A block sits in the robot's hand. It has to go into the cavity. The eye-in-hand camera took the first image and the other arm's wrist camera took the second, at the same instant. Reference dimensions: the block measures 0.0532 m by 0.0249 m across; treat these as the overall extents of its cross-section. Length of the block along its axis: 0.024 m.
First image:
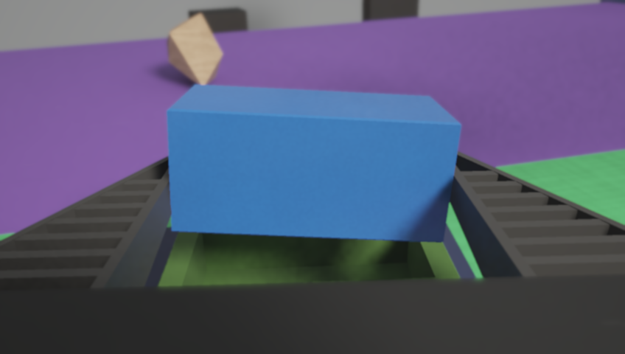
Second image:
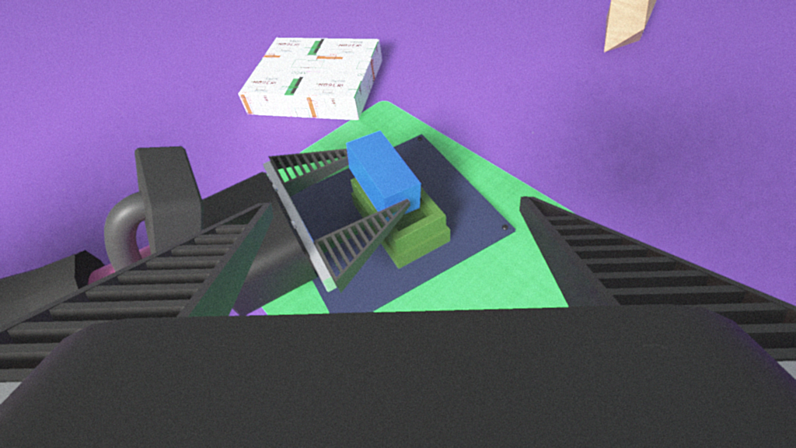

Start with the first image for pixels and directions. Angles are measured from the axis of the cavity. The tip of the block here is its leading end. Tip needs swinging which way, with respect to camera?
Away from the camera.
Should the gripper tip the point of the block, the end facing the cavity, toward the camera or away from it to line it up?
Away from it
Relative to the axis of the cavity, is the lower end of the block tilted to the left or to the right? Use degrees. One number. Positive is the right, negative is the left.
-4.5
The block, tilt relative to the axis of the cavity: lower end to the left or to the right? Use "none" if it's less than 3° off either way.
Left
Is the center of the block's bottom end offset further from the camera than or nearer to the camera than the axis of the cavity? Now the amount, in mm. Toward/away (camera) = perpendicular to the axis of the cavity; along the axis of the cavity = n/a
Nearer, 8.1 mm
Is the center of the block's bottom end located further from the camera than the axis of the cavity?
No
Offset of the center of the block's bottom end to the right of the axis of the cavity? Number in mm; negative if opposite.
0.4
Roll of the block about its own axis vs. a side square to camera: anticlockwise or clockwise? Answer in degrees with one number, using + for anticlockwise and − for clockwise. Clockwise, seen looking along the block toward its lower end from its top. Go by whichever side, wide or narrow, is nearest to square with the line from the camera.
1.7
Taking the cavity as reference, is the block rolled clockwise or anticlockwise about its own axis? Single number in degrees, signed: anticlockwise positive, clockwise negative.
-1.3
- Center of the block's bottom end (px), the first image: [308, 212]
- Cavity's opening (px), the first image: [307, 248]
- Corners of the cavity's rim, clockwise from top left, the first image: [201, 225], [409, 217], [435, 277], [181, 287]
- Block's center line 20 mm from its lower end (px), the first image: [313, 122]
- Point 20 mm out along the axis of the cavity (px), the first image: [305, 173]
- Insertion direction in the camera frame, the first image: [0.02, 0.91, 0.41]
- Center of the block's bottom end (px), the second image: [383, 187]
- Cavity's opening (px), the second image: [395, 196]
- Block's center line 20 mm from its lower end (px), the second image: [382, 166]
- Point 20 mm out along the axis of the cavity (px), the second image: [392, 176]
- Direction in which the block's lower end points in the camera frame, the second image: [0.00, 0.59, 0.81]
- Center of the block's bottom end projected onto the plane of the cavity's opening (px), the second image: [385, 201]
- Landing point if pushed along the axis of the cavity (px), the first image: [309, 267]
